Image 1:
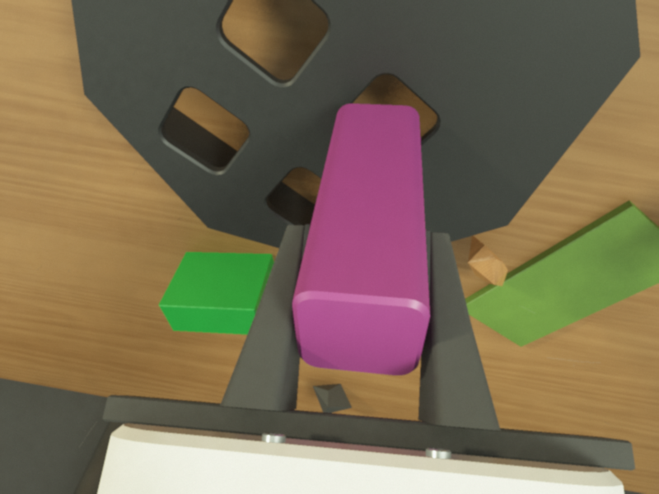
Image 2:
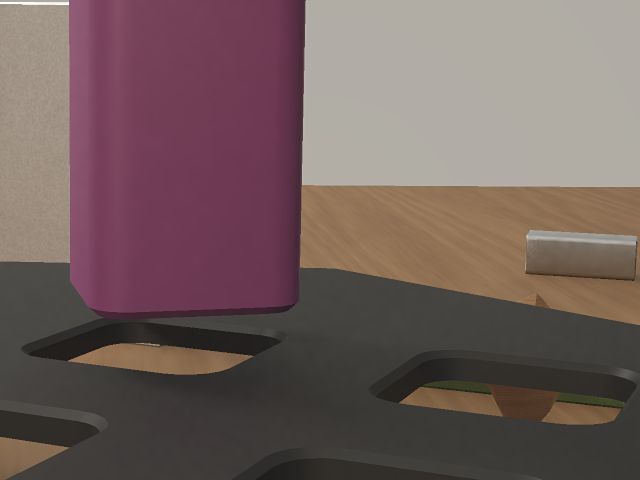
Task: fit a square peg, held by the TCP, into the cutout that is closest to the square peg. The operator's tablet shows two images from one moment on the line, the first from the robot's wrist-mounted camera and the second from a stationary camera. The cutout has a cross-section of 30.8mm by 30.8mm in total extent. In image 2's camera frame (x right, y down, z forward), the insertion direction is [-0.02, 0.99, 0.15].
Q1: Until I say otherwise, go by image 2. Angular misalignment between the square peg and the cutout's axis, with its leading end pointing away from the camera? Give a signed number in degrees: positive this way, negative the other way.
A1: 0.0

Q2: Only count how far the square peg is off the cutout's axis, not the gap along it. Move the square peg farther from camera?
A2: Yes

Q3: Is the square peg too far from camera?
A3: No

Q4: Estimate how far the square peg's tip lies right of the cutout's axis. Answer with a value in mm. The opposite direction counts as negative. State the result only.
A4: 3.3

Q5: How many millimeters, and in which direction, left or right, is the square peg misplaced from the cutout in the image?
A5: 3.3 mm, right
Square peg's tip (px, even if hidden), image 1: (376, 140)
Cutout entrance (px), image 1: (386, 125)
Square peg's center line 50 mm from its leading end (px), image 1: (368, 226)
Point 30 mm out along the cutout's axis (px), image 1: (384, 168)
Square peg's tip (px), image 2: (181, 297)
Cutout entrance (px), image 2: (158, 341)
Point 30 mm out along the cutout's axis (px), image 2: (159, 140)
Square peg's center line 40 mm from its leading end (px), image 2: (183, 21)
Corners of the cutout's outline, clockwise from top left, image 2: (11, 352), (120, 313), (293, 332), (204, 376)
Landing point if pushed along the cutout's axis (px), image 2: (180, 346)
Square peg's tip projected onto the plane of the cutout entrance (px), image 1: (377, 131)
